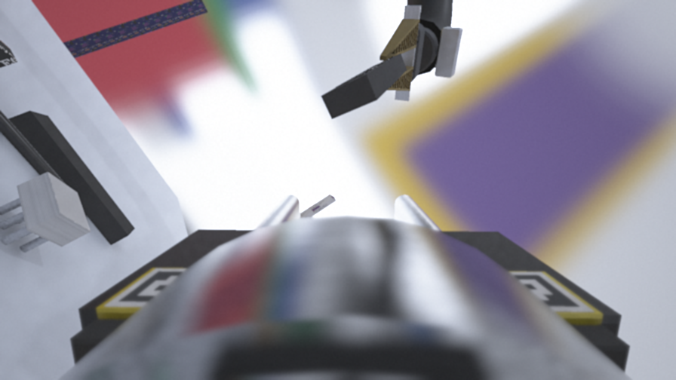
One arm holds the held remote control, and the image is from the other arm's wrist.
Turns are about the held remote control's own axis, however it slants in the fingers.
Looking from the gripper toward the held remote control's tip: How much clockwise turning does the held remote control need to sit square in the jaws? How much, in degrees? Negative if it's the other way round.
-28

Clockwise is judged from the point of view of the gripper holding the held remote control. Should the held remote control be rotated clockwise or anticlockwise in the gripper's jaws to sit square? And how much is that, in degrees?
28° anticlockwise

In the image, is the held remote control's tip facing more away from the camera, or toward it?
Toward

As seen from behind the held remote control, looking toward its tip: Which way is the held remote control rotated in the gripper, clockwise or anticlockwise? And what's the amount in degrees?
28° clockwise
